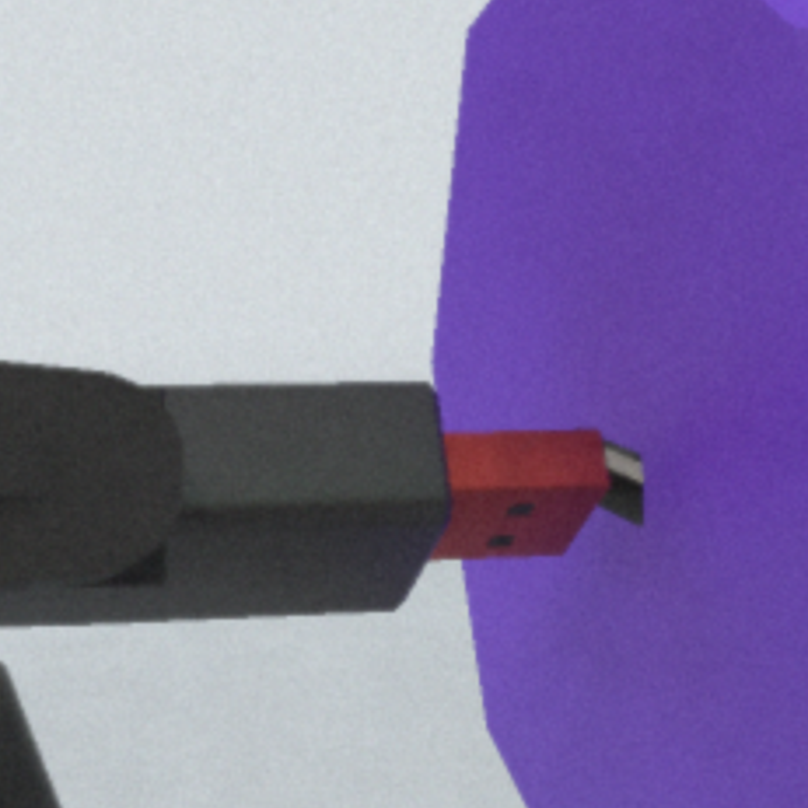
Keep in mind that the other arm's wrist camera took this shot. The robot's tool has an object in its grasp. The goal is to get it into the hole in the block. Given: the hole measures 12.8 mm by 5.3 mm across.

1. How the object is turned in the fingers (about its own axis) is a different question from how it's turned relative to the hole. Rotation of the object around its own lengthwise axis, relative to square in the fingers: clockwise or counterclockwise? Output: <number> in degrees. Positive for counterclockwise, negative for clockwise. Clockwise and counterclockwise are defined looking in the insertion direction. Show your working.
Across its tip, its midline runs from (578, 464) to (588, 523)
Square in the fingers, that would run from (580, 461) to (585, 525)
So it's rolled about 16° counterclockwise
Final answer: 16

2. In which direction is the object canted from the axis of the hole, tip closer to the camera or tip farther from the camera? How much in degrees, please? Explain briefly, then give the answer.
If it were straight, the object would be seen about 69° from end-on
It's seen about 72° from end-on
Its back end leans 72 - 69 = 3° farther from the camera, so its tip points closer to the camera
Final answer: closer, 3°

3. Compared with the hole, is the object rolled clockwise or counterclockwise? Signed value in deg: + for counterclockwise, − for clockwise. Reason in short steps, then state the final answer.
Across its tip, its midline runs from (578, 464) to (588, 523)
Matched to the hole, that would run from (584, 461) to (582, 525)
So it's rolled about 35° counterclockwise
Final answer: 35

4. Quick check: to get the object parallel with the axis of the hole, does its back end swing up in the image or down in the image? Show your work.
Tip at (583, 493)
20 mm back along its center line: (303, 501)
If it were straight, that would be at (307, 523)
The difference has a component of 21.6 px up in the image
At about 14.97 px/mm, that's 21.6 / 14.97 = 1.4 mm
Its back end leans asin(1.4 / 20) = 4° that way, so its tip points down in the image
Final answer: down

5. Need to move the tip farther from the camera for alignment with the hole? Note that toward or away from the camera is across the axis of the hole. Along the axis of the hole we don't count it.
yes

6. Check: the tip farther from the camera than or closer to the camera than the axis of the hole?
closer

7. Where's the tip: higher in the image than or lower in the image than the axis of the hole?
lower

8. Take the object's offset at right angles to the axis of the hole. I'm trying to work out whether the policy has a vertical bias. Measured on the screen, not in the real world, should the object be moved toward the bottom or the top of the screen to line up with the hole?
Top
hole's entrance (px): (607, 475)
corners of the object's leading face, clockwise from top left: (602, 427), (612, 487), (565, 557), (555, 499)
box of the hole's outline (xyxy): [574, 425, 644, 529]
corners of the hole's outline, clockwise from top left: (574, 425), (642, 454), (644, 529), (575, 495)
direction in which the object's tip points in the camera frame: [0.95, 0.02, 0.30]
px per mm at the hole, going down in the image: 14.0
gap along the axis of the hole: 3.3 mm
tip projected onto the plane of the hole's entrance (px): (626, 488)
